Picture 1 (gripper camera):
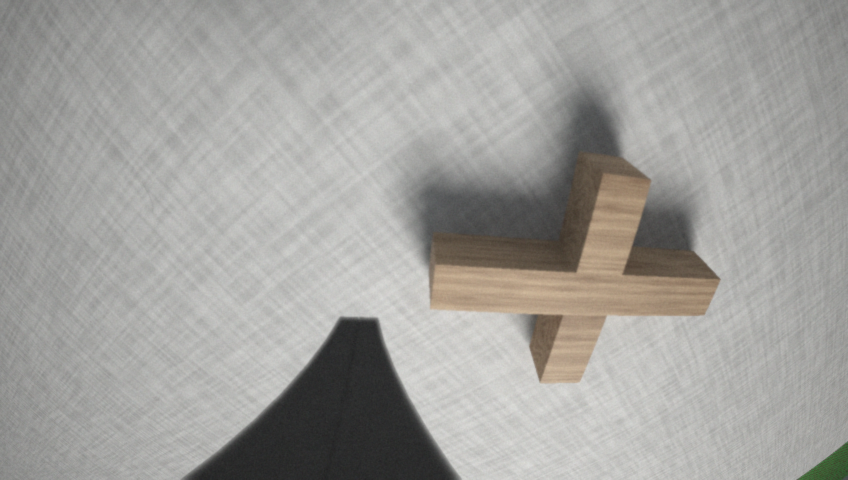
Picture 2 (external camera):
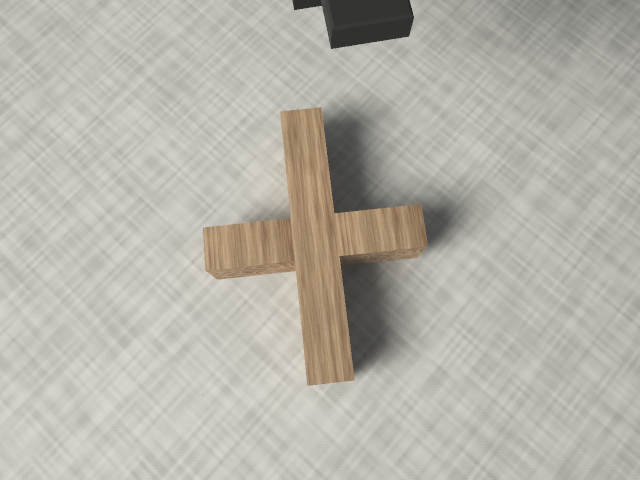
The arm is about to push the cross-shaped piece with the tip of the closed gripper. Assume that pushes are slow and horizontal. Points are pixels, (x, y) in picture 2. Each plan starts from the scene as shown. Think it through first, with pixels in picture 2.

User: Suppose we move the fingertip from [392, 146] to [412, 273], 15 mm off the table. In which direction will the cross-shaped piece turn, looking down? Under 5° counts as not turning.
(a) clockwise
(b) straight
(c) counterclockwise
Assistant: Center of mass: [315, 243]
Looking along the push, its line passes 32 mm left of the center of mass.
Pushing on the left turns it clockwise.
Answer: a

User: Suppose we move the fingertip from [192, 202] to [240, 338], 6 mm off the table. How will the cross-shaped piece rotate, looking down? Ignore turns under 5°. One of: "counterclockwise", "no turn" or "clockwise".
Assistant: Center of mass: [315, 243]
Looking along the push, its line passes 37 mm right of the center of mass.
Pushing on the right turns it counterclockwise.
Answer: counterclockwise

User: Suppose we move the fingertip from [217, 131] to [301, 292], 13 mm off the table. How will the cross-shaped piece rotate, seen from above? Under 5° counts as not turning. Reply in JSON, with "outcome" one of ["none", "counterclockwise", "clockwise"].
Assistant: Center of mass: [315, 243]
Looking along the push, its line passes 13 mm right of the center of mass.
Pushing on the right turns it counterclockwise.
Answer: {"outcome": "counterclockwise"}

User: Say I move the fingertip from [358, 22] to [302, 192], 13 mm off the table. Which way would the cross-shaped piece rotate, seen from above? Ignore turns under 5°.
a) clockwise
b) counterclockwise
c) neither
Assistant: Center of mass: [315, 243]
Looking along the push, its line passes 10 mm right of the center of mass.
Pushing on the right turns it counterclockwise.
Answer: b

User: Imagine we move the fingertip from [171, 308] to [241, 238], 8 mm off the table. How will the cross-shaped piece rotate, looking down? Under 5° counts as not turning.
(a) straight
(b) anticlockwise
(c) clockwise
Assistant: Center of mass: [315, 243]
Looking along the push, its line passes 21 mm left of the center of mass.
Pushing on the left turns it clockwise.
Answer: c

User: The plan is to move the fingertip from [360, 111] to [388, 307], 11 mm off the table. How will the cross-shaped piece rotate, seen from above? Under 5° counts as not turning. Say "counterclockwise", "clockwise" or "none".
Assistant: Center of mass: [315, 243]
Looking along the push, its line passes 23 mm left of the center of mass.
Pushing on the left turns it clockwise.
Answer: clockwise
